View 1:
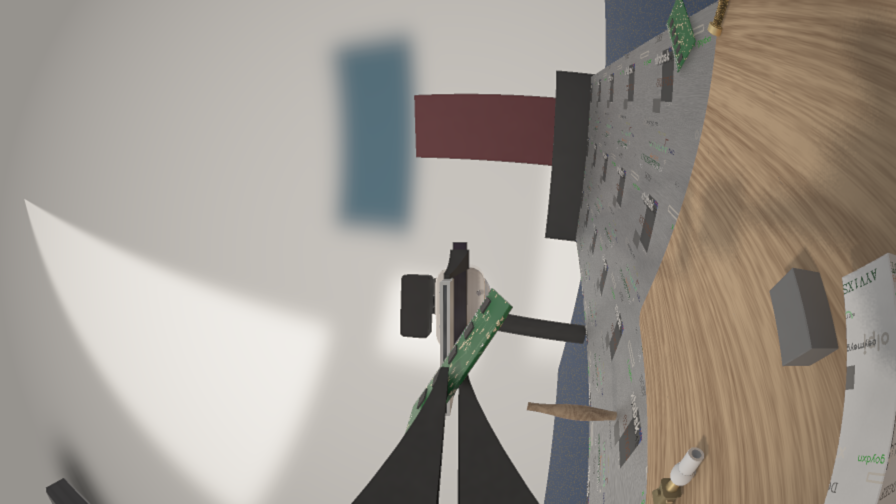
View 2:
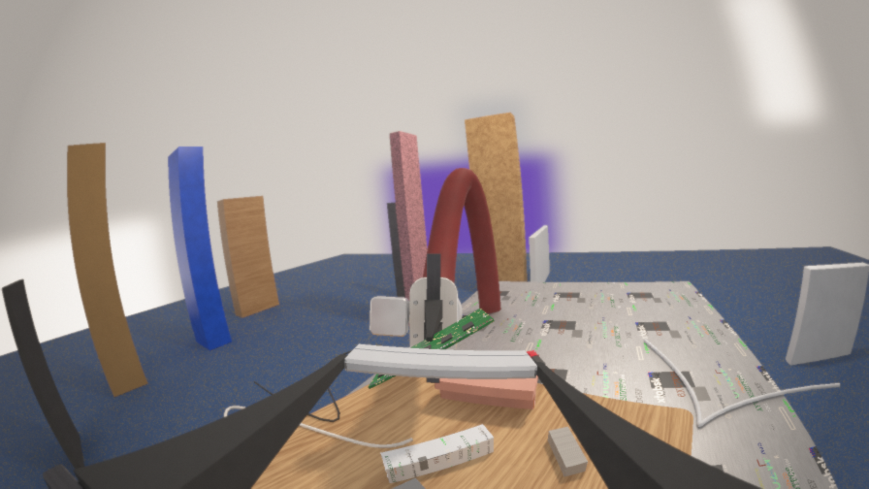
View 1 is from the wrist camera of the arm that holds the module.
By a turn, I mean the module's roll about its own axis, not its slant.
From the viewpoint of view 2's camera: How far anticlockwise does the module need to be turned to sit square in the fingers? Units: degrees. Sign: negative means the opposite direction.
-30
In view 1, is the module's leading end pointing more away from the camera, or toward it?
Away
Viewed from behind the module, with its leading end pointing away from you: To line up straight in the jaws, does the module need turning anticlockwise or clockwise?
Anticlockwise
